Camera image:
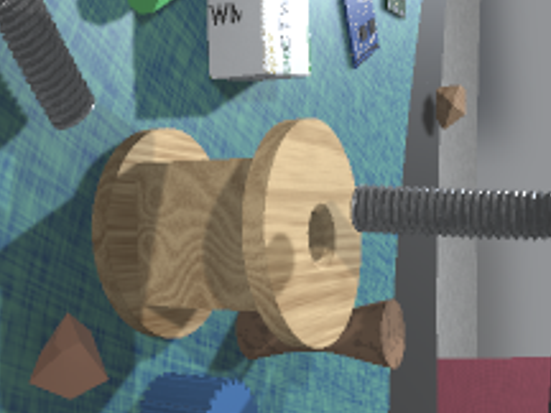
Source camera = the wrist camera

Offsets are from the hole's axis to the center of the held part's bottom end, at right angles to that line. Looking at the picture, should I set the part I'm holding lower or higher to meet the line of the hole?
lower
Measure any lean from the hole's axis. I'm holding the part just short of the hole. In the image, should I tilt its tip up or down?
Down
